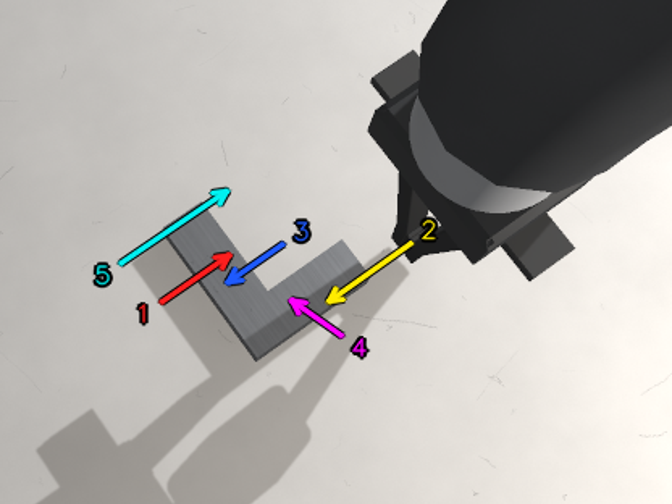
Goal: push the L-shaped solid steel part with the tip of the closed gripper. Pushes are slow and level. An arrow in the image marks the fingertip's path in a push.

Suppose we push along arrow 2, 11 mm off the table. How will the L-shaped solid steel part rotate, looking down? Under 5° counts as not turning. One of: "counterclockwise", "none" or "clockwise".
clockwise
